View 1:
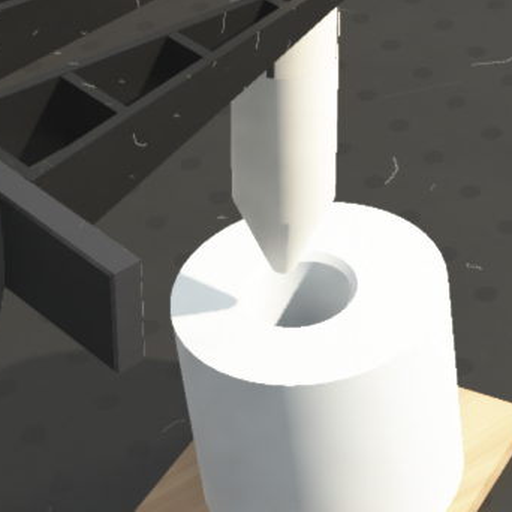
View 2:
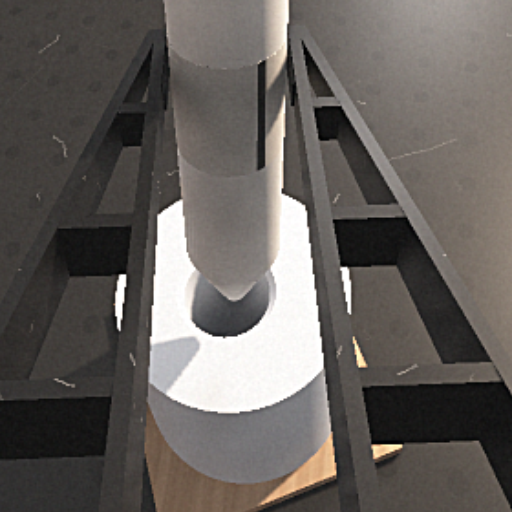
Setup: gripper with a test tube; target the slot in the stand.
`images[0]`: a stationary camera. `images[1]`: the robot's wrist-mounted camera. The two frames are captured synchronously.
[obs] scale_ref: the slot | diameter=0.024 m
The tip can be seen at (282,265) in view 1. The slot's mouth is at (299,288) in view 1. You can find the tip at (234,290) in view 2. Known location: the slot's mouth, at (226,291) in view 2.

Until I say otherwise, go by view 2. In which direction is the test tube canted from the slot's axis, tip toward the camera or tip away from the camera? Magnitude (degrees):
Toward, 5.1°

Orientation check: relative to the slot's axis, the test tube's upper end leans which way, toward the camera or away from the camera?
Away

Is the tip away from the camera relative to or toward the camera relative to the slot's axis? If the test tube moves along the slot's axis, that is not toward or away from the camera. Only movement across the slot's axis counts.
Toward

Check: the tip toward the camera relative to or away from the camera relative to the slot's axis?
Toward

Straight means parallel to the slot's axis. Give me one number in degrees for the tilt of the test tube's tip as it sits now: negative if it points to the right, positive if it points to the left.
+4.6°

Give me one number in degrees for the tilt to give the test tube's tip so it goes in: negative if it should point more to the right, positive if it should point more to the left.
-4.6°
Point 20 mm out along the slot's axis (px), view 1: (289,219)
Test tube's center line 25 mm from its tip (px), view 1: (283,174)
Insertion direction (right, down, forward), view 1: [0.09, 0.86, 0.51]
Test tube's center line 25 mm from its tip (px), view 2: (232,229)
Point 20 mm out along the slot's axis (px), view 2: (219,253)
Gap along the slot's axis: 12.2 mm
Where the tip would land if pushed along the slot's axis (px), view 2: (238,312)
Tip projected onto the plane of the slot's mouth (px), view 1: (288,307)
